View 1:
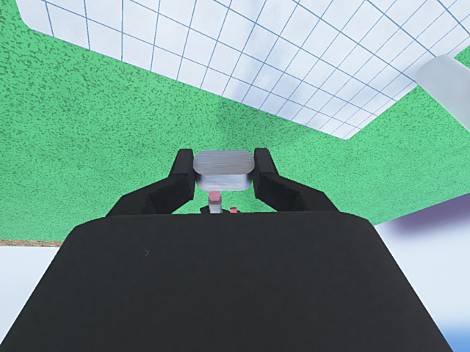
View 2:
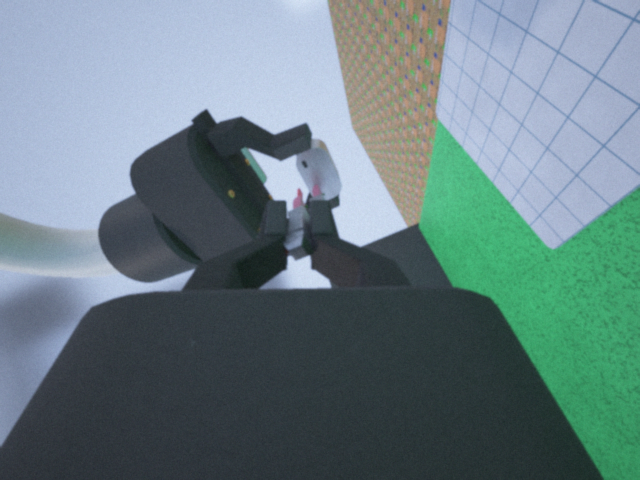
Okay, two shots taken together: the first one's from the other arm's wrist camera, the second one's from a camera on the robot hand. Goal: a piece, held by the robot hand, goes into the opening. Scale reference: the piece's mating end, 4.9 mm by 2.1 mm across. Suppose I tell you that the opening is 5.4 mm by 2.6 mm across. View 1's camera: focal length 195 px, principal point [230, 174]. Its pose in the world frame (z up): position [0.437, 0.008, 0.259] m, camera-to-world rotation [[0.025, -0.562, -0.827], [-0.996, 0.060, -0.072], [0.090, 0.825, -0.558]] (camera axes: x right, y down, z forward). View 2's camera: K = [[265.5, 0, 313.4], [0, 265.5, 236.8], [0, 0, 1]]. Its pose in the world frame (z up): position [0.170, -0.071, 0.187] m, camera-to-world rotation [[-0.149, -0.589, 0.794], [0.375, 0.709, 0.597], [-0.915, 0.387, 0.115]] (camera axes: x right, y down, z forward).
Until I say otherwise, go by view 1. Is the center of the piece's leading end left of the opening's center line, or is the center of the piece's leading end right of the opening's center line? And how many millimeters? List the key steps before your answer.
Tip at [233, 208], opening at [241, 183]
Gap along the axis ≈ 20.8 mm
Pushed straight in, it lands at [234, 191]
Its miss has a component of 6.8 px left
Scale that way ≈ 1.54 px/mm
Offset = 6.8 / 1.54 = 4.4 mm
=> left, 4.4 mm

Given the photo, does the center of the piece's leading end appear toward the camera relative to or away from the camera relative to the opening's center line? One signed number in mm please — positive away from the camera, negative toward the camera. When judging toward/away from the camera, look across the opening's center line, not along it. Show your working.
View 1: tip at [233, 208], opening at [241, 183]
View 2: tip at [300, 191], opening at [304, 164]
Let g be the gap along the axis, d the offset away from view 1's camera, and s the offset to the right in view 1
s ≈ -4.4 mm
In view 1 it looks 18.0 mm out along the axis: 0.62 g - 0.78 d - 0.02 s = 18.0
In view 2 it looks -3.1 mm across the axis (right is positive): 0.85 d - 0.52 s = -3.1
Solving: g = 20.9 mm, d = -6.3 mm
=> -6.3
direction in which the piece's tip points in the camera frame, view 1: [-0.07, -0.63, -0.78]
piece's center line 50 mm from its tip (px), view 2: [298, 241]
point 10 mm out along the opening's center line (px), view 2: [305, 171]
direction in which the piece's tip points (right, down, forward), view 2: [-0.03, -0.56, 0.83]
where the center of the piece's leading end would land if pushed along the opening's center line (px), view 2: [300, 175]
